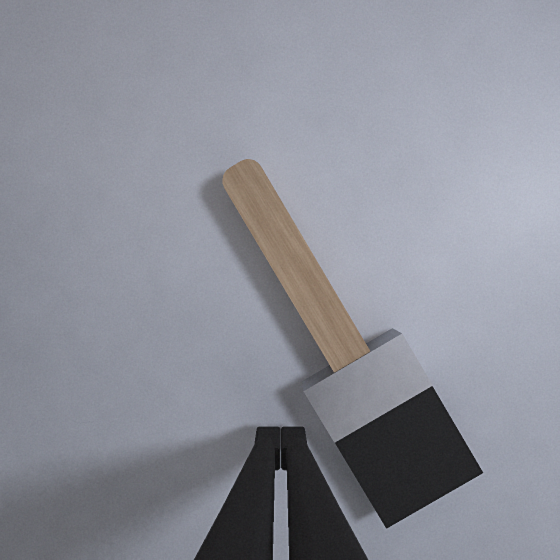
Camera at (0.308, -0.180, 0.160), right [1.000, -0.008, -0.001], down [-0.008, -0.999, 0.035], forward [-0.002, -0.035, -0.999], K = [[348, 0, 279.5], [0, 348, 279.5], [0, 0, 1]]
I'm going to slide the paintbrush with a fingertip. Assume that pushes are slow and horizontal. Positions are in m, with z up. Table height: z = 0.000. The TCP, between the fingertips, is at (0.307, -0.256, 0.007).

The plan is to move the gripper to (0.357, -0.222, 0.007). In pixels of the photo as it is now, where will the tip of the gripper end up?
(392, 360)

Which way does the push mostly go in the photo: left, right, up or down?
right

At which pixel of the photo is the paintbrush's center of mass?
(353, 365)

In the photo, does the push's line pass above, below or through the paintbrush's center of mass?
Below it

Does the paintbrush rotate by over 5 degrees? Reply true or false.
true

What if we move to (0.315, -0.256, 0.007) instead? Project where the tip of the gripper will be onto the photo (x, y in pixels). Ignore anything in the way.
(298, 436)
